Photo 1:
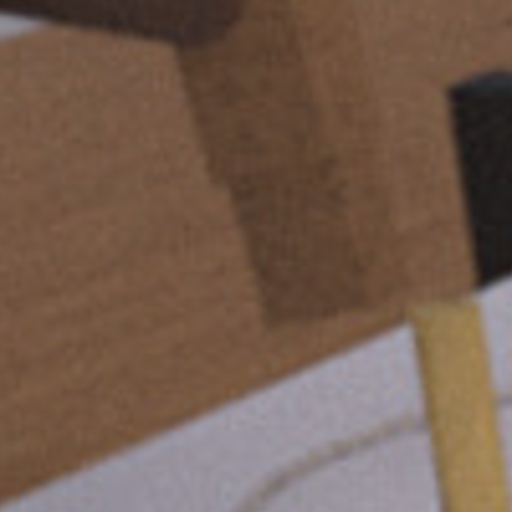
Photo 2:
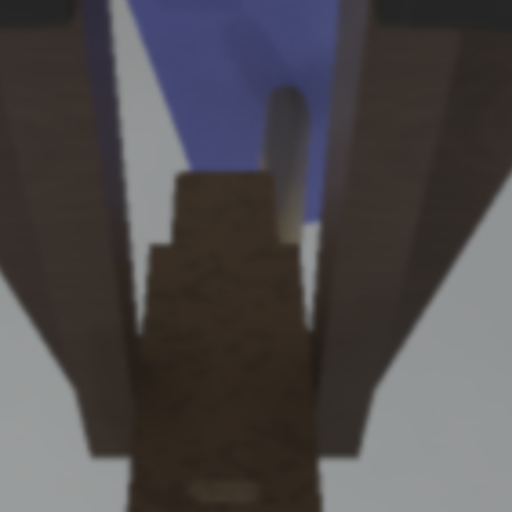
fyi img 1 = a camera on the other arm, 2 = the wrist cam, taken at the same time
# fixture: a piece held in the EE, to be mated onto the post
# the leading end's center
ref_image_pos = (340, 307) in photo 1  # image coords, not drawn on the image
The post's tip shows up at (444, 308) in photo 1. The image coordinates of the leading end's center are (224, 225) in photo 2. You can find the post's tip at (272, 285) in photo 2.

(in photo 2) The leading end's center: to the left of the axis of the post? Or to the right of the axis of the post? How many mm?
Left, 6.8 mm

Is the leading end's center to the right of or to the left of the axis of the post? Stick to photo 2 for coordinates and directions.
Left

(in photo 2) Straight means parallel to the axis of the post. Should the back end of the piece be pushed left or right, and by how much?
Left, 4°

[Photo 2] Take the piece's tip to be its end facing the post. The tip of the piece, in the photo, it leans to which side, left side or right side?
left

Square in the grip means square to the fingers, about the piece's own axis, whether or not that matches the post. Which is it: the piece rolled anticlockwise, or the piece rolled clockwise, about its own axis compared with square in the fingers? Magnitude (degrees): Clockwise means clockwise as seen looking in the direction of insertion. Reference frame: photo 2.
0°

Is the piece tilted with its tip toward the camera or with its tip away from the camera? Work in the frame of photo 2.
It's tilted 9° with its tip away from the camera.

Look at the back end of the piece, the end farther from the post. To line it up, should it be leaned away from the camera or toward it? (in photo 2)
Away

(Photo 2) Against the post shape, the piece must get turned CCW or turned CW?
CCW

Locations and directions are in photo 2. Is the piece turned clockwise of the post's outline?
Yes.

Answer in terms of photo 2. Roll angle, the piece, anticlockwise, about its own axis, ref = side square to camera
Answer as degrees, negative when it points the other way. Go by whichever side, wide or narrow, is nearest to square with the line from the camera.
0

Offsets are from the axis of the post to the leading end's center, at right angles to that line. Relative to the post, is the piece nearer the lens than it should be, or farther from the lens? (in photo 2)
Nearer

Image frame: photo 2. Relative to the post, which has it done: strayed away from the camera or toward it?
toward
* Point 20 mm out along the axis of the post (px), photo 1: (420, 153)
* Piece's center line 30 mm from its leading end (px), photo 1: (275, 73)
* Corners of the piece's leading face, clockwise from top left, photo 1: (265, 331), (306, 307), (413, 285), (376, 308)
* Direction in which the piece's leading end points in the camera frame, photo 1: [0.26, 0.96, 0.11]
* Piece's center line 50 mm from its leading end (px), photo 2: (224, 483)
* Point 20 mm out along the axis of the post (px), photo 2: (261, 392)
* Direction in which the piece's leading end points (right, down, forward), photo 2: [0.00, -0.69, 0.72]
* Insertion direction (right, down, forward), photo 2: [0.09, -0.79, 0.61]
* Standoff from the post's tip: 2.5 mm
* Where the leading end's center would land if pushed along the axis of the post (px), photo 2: (226, 213)
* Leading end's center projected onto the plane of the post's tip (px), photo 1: (344, 327)

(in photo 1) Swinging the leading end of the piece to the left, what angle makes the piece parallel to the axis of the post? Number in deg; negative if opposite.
6

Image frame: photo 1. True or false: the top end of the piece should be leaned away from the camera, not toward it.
False

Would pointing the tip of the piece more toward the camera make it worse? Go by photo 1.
Yes
